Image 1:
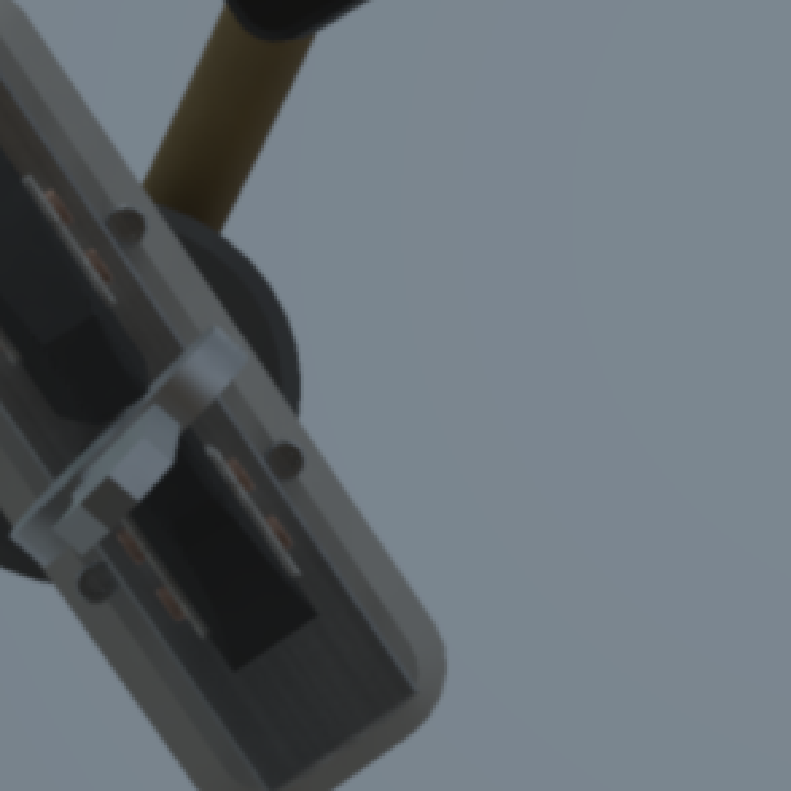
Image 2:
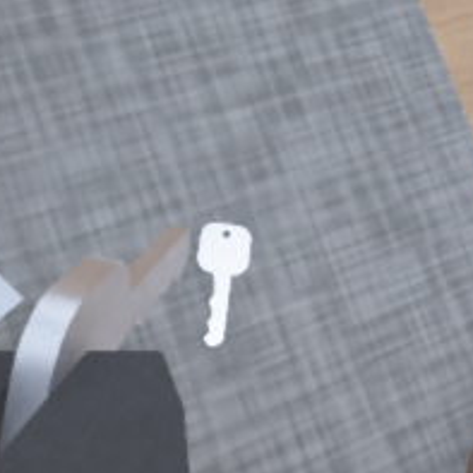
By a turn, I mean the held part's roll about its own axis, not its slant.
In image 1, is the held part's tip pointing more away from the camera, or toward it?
toward

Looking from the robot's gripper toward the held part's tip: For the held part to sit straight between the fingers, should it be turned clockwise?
no

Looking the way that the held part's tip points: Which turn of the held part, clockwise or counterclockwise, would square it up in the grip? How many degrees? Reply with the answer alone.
counterclockwise, 14°

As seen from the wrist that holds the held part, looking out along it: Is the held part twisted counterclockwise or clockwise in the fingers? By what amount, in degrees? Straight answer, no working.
clockwise, 14°
